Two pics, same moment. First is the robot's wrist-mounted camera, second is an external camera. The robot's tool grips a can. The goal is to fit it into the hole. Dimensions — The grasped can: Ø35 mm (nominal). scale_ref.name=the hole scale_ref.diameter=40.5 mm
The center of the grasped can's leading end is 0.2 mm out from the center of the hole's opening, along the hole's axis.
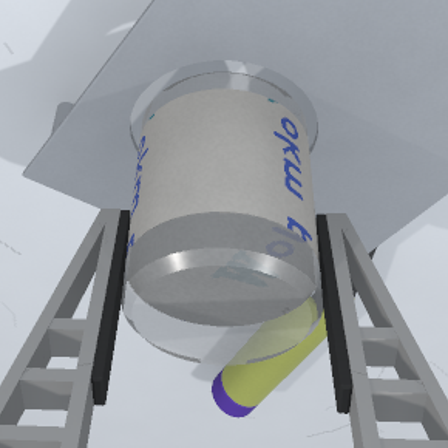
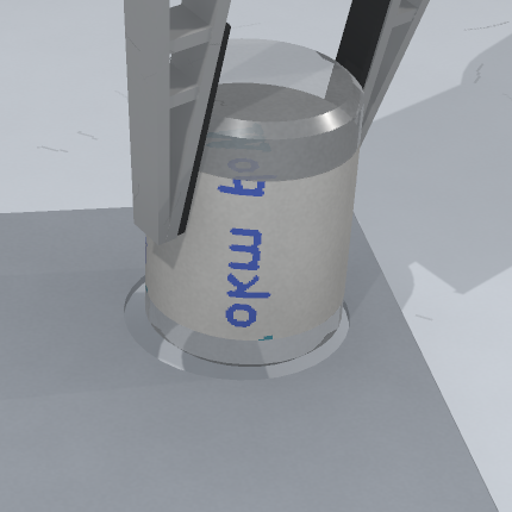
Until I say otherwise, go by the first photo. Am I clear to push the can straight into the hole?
Yes. It's lined up and straight, so push it straight in.
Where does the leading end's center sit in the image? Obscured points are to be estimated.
(223, 126)
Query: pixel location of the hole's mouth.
(223, 131)
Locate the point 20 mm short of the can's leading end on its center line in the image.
(222, 199)
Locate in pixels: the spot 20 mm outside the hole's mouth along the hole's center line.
(222, 204)
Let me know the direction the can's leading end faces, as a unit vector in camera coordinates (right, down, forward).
[0.05, -0.67, 0.74]
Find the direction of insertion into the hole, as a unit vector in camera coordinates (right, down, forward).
[0.05, -0.67, 0.74]
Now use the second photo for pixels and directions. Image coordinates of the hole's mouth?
(237, 311)
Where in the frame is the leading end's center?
(243, 315)
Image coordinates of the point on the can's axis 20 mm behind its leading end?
(249, 219)
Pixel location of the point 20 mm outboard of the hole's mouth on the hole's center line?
(243, 216)
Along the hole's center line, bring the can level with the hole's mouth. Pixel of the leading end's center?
(243, 315)
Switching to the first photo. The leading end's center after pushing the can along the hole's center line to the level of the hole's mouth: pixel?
(223, 126)
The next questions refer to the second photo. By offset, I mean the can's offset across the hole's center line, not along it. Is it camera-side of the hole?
Yes.
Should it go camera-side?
No.
